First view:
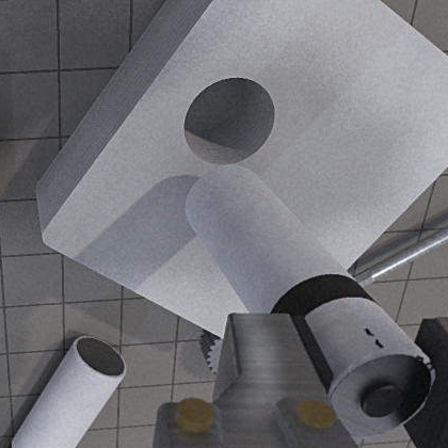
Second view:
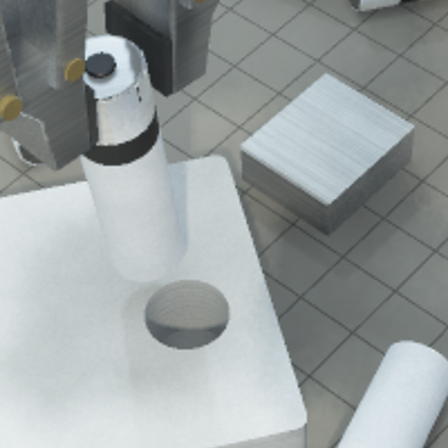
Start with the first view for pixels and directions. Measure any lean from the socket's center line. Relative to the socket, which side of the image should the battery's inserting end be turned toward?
Right
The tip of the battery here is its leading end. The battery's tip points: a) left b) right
a
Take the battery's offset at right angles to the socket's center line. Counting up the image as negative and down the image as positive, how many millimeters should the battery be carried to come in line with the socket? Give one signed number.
-14.9 mm
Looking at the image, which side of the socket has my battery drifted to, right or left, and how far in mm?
Left, 2.3 mm
